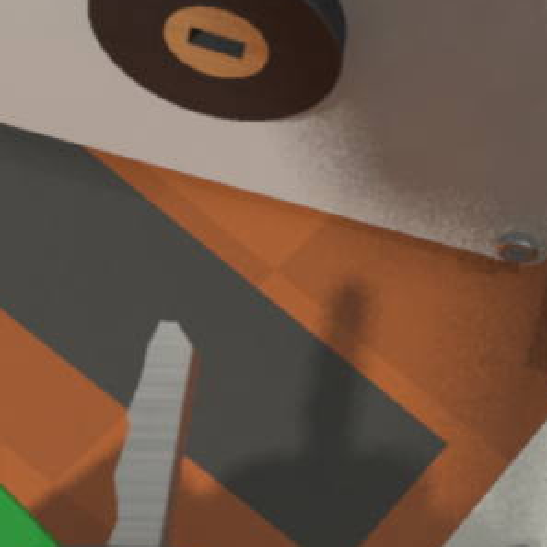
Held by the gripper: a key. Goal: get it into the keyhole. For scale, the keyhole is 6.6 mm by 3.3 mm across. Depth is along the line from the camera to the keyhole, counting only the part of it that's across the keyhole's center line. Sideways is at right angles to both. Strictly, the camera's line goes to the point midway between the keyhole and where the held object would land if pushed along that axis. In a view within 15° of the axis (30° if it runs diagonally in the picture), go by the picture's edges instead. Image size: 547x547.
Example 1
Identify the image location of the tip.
(172,328)

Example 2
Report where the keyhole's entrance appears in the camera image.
(216,43)

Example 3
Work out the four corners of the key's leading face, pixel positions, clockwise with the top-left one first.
(160,321), (176,322), (184,334), (168,334)

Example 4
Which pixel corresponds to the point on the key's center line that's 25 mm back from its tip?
(136,540)

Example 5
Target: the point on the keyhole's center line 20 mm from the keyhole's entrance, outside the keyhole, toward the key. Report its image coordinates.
(189,182)

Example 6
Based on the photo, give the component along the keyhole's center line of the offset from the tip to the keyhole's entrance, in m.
0.0393 m

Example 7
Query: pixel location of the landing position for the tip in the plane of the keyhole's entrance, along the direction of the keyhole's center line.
(226,43)

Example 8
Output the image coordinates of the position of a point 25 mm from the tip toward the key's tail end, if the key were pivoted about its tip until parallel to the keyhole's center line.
(133,536)

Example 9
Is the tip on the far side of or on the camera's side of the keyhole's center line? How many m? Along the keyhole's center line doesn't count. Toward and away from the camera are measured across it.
camera's side, 0.0005 m

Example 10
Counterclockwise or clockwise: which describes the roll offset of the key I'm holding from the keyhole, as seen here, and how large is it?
Counterclockwise, 25°.

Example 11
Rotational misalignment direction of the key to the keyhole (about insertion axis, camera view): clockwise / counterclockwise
counterclockwise

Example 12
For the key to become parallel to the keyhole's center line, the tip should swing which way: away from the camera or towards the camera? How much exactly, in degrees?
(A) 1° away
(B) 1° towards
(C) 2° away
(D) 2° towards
C

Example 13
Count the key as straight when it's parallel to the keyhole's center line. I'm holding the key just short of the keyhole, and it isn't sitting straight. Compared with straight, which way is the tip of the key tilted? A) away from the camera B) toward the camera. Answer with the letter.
B
